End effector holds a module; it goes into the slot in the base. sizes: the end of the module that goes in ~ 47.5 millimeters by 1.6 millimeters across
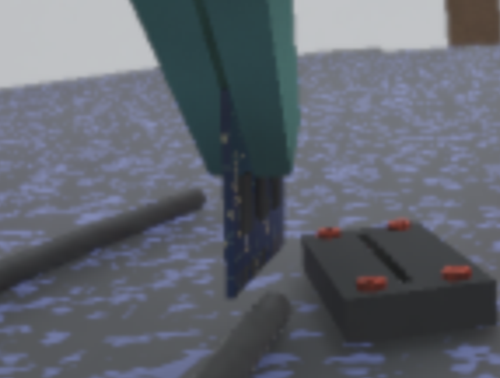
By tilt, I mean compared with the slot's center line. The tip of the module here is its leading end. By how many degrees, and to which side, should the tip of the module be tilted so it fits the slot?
3° to the right
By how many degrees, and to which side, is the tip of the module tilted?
3° to the left
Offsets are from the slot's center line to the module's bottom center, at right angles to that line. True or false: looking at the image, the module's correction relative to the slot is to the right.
True
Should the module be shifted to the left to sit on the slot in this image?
No
